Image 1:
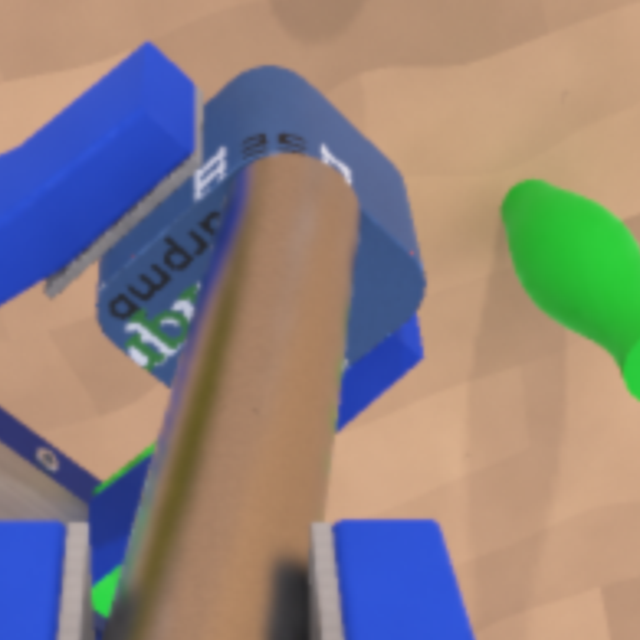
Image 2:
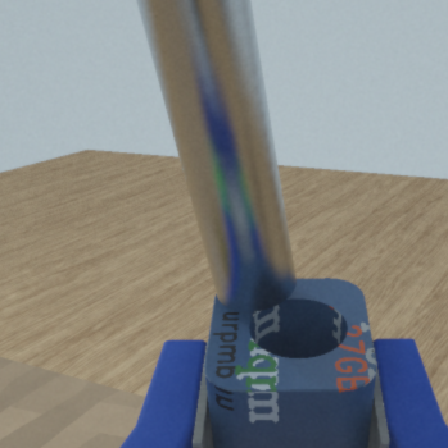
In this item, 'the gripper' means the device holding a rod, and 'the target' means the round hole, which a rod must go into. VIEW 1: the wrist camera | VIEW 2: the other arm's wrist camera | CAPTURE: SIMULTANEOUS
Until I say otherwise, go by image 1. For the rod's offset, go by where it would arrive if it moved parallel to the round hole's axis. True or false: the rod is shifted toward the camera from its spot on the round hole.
True
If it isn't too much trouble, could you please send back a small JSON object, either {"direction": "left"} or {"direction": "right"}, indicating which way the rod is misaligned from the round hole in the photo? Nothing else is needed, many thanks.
{"direction": "right"}
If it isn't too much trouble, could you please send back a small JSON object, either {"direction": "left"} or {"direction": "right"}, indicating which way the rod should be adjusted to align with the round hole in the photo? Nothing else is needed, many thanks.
{"direction": "left"}
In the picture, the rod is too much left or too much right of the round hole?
Too much right
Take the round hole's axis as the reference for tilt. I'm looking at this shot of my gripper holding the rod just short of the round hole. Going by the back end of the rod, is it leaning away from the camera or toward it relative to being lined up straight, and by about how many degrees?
Toward the camera, 4°
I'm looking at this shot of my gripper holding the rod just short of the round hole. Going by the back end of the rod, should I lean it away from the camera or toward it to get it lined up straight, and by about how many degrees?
Away from the camera, 4°
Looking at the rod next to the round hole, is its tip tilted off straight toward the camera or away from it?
Its tip is tilted off away from the camera.
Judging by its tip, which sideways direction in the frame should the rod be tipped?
Left
